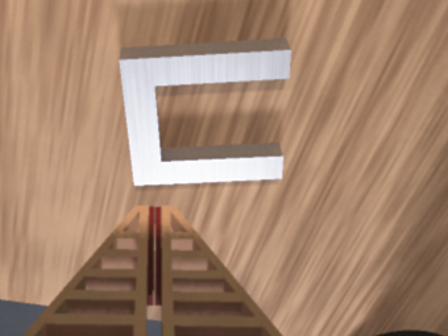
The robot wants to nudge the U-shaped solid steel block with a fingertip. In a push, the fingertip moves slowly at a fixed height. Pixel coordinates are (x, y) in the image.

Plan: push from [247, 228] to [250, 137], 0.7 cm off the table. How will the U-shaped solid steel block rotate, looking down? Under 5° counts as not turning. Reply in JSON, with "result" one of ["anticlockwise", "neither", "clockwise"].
{"result": "anticlockwise"}

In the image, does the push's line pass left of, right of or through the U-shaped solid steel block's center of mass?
Right of it

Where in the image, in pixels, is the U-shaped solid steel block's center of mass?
[190, 117]

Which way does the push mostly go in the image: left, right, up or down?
up
